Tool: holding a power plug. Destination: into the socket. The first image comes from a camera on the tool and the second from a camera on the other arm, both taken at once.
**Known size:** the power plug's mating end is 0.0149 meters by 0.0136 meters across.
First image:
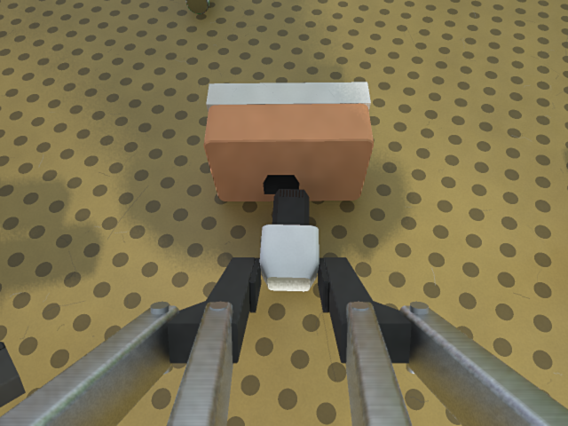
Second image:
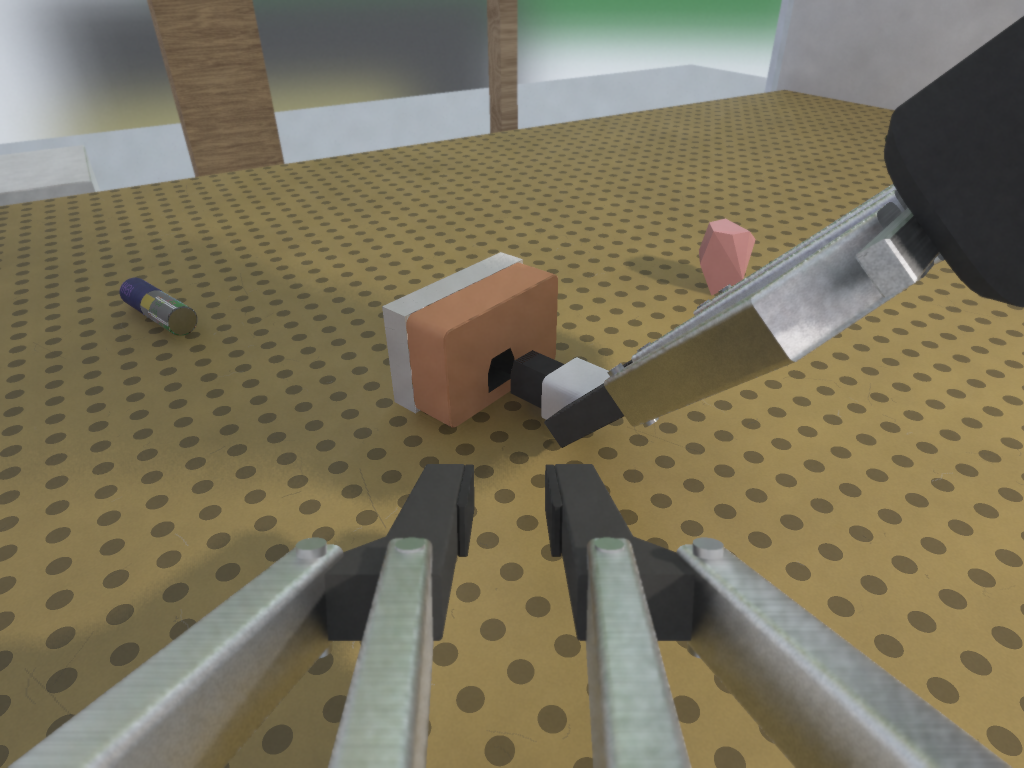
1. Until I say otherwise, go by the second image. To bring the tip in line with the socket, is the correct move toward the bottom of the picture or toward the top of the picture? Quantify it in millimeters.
3.0 mm down

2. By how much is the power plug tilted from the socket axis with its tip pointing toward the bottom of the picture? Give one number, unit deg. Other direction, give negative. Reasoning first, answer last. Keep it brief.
Tip at x=522, y=370
20 mm back along its center line: x=563, y=389
If it were straight, that would be at x=564, y=388
The difference has a component of 0.9 px toward the bottom of the picture
At about 2.72 px/mm, that's 0.9 / 2.72 = 0.3 mm
Its tail end leans asin(0.3 / 20) = 1° that way, so its tip points toward the top of the picture
Answer: -1

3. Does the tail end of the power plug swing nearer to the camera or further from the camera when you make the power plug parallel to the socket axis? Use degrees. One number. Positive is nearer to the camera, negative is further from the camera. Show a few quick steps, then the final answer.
Tip at x=522, y=370
20 mm back along its center line: x=563, y=389
If it were straight, that would be at x=564, y=388
The difference has a component of 0.9 px nearer to the camera
At about 1.3 px/mm, that's 0.9 / 1.3 = 0.7 mm
Its tail end leans asin(0.7 / 20) = 2° that way, so its tip points further from the camera
Answer: -2

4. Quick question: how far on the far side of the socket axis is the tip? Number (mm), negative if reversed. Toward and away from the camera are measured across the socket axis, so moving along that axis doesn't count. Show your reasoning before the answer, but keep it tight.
The second image: tip at x=522, y=370, socket at x=501, y=369
The first image: tip at x=291, y=198, socket at x=281, y=184
Let g be the gap along the axis, d the offset away from the second image's camera, and s the offset downward in the second image
s ≈ -3.0 mm
In the second image it looks 7.7 mm out along the axis: 0.83 g + 0.56 d = 7.7
In the first image it looks 4.4 mm across the axis (right is positive): 0.79 d - 0.62 s = 4.4
Solving: g = 7.1 mm, d = 3.2 mm
Answer: 3.2

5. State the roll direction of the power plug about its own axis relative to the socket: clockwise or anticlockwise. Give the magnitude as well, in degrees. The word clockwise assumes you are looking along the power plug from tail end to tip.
0 degrees
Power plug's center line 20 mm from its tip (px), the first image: x=290, y=240
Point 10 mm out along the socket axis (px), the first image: x=281, y=204
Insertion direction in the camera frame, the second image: [-0.76, -0.36, 0.54]
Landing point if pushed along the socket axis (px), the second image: x=508, y=364
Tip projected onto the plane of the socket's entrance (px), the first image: x=291, y=184

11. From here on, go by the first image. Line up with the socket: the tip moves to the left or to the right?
Left

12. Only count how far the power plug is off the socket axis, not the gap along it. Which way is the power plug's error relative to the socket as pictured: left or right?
Right
